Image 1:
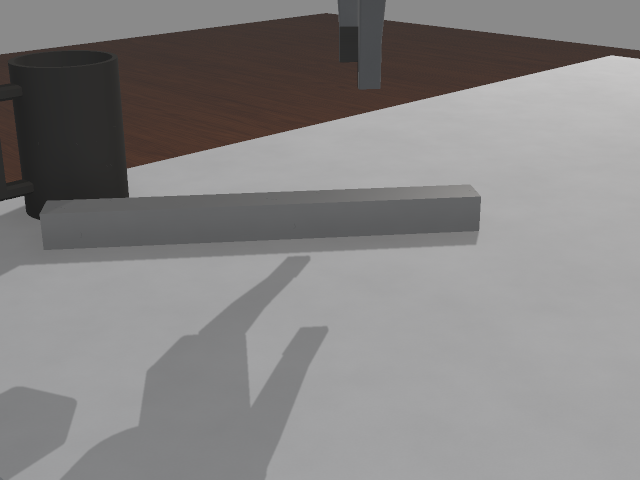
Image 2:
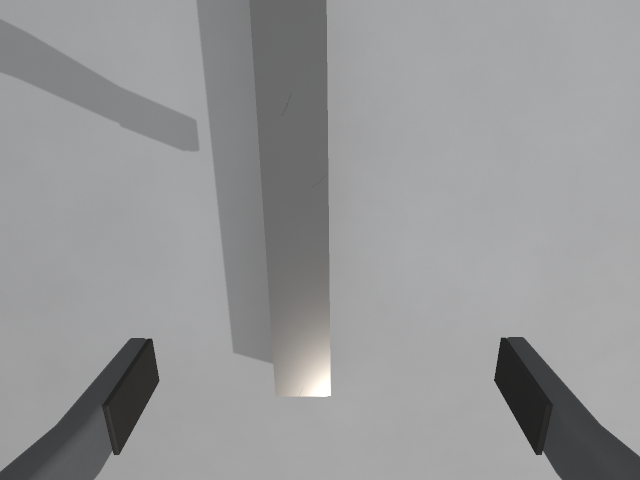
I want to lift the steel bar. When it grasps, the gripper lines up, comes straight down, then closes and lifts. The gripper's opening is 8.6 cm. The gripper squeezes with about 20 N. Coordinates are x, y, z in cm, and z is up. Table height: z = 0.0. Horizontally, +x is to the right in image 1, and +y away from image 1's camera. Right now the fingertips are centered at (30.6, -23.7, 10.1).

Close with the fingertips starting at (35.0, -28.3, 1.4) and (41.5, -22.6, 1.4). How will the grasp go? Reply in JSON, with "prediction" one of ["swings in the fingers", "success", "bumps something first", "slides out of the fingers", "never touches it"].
{"prediction": "slides out of the fingers"}
